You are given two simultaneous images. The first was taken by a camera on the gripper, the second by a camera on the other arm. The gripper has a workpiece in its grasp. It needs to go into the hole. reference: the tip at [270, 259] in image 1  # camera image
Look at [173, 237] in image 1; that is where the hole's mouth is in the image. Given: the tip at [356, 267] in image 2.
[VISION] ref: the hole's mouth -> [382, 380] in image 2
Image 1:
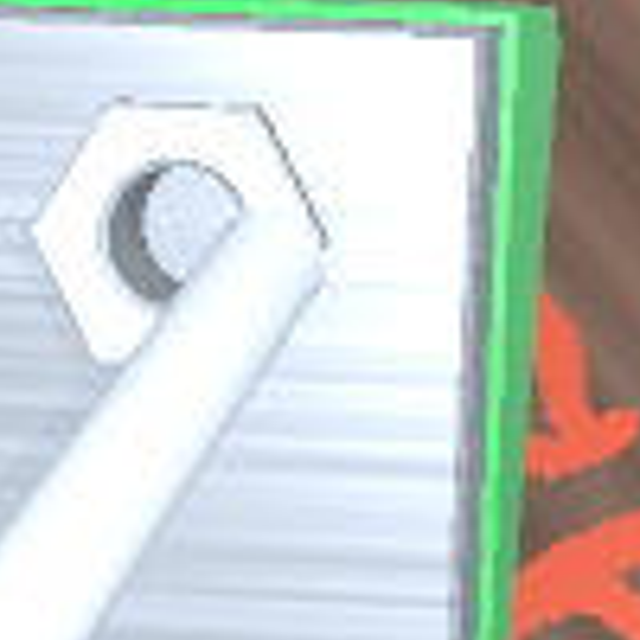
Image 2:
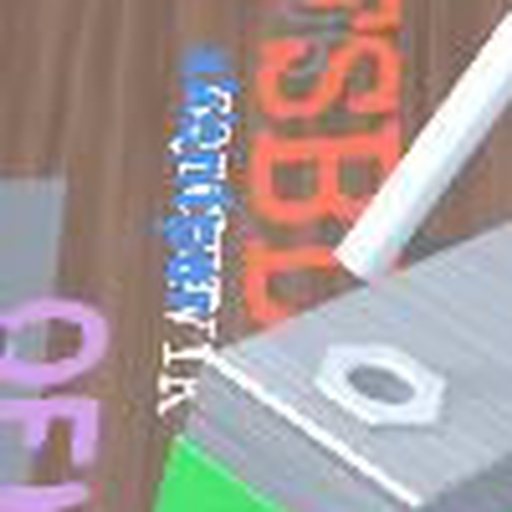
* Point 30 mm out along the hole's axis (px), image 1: [59, 289]
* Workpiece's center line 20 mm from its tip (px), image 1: [143, 442]
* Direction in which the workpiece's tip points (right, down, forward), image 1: [0.23, -0.31, 0.92]
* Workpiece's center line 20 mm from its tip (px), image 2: [445, 144]
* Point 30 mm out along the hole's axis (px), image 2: [439, 183]
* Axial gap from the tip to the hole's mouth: 12.8 mm
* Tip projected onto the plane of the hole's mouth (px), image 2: [333, 349]
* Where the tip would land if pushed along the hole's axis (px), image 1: [305, 239]
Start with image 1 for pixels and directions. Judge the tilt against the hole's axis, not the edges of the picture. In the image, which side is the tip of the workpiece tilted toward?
Right
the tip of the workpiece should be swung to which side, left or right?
left
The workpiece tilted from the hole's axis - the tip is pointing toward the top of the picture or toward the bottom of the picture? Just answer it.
Up
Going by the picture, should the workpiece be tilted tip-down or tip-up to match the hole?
tip-down
